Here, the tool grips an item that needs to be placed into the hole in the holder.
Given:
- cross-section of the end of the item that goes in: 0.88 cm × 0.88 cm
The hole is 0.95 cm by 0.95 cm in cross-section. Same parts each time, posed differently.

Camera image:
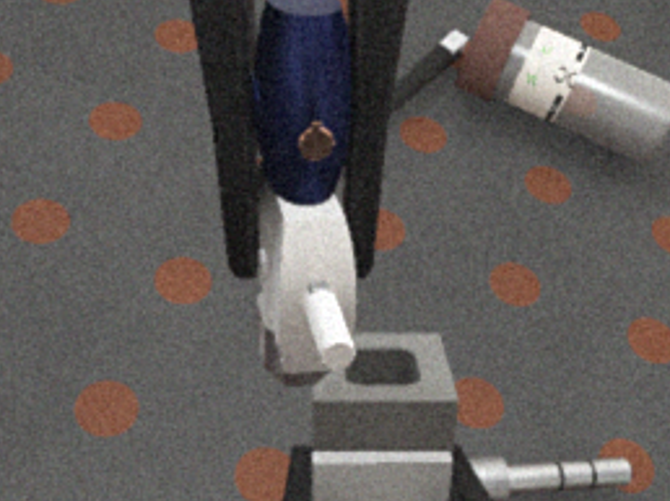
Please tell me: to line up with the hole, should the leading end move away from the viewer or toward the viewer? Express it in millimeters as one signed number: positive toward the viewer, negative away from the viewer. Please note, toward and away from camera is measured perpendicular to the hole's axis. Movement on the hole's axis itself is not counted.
-9.0
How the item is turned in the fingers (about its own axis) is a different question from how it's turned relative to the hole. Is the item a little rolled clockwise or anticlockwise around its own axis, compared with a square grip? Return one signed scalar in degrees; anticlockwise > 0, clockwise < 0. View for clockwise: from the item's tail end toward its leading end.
10.0
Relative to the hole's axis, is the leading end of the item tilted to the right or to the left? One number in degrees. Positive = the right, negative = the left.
-1.3
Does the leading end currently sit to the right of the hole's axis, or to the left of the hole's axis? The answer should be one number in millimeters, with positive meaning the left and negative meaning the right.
10.3

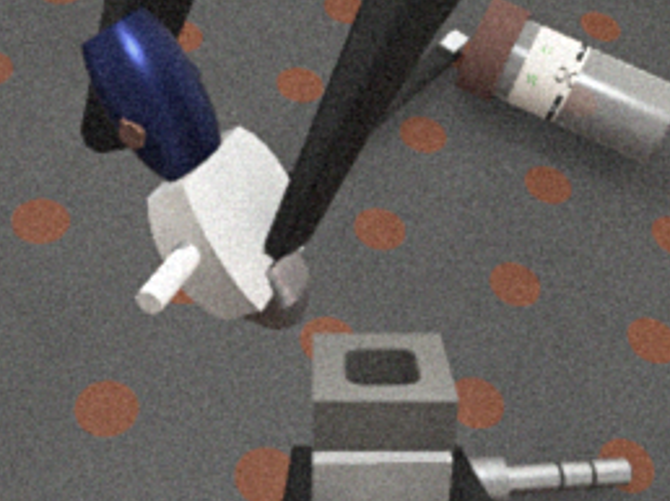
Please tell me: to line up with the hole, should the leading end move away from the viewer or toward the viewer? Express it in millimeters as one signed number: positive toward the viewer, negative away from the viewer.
7.1
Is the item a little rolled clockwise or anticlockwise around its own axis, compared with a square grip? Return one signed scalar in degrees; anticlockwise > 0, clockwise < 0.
11.8
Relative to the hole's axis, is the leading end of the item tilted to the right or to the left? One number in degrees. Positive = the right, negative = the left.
28.0
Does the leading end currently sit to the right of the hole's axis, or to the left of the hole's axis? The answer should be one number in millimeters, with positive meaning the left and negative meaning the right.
12.1

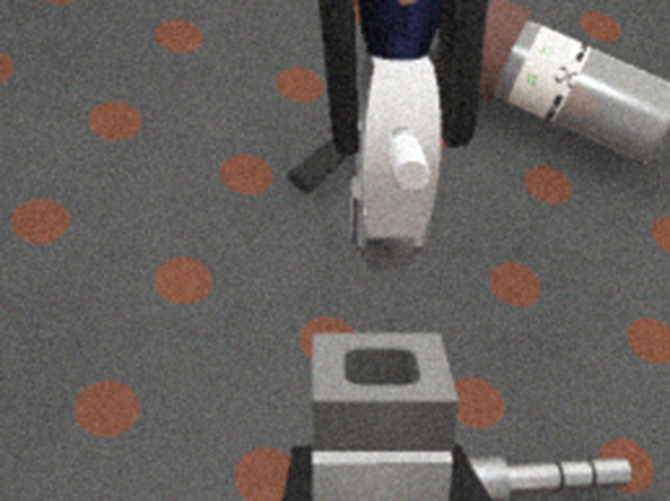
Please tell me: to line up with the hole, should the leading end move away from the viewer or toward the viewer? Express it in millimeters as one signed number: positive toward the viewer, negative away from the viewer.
0.1
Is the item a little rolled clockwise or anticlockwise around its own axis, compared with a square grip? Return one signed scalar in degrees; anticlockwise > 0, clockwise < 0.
0.0
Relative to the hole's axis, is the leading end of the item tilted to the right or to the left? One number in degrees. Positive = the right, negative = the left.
0.0
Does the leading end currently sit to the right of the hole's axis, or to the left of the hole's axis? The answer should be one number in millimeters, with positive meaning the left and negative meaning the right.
-0.1
